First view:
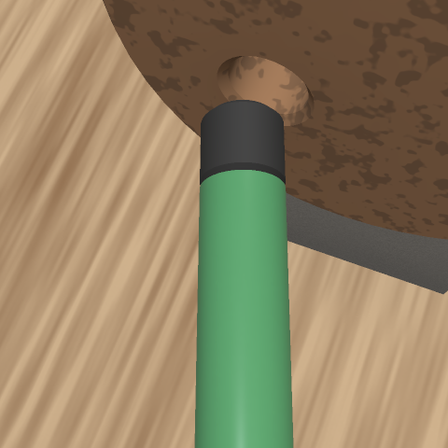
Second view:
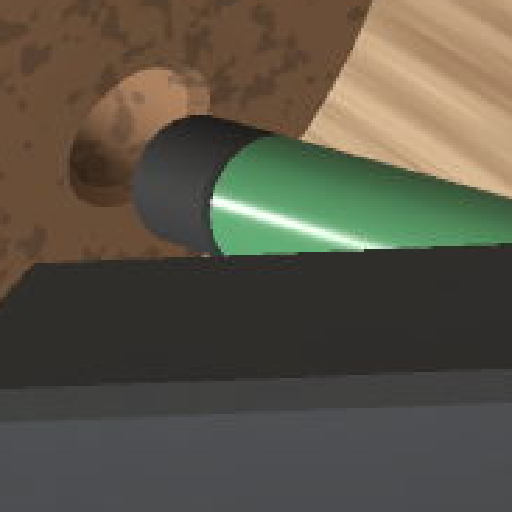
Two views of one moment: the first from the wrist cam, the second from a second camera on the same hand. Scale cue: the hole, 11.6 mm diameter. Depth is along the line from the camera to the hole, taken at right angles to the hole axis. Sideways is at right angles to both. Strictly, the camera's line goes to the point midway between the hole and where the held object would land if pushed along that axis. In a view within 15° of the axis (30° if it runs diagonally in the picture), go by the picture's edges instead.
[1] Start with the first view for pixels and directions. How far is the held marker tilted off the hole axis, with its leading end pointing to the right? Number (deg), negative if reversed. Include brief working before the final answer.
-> Leading end at [242, 120]
30 mm back along its center line: [243, 341]
If it were straight, that would be at [152, 325]
The difference has a component of 88.3 px to the right
At about 8.38 px/mm, that's 88.3 / 8.38 = 10.5 mm
Its tail end leans asin(10.5 / 30) = 20° that way, so its leading end points to the left
So: -20
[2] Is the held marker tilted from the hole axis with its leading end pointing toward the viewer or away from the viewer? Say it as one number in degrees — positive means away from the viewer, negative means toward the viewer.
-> 5
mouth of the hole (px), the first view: [264, 93]
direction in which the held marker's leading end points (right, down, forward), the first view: [0.00, -0.96, 0.29]
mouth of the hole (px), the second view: [141, 135]
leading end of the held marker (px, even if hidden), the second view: [184, 176]
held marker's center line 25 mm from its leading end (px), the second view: [399, 241]
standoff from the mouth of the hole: 4.9 mm
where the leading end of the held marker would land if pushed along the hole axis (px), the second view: [142, 147]
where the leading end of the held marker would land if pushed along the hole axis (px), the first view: [255, 90]
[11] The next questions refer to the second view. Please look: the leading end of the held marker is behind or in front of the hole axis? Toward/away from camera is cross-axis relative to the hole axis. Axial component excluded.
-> behind
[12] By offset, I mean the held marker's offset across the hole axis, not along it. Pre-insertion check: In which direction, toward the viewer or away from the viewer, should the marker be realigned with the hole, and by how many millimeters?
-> Toward the viewer, 1.2 mm
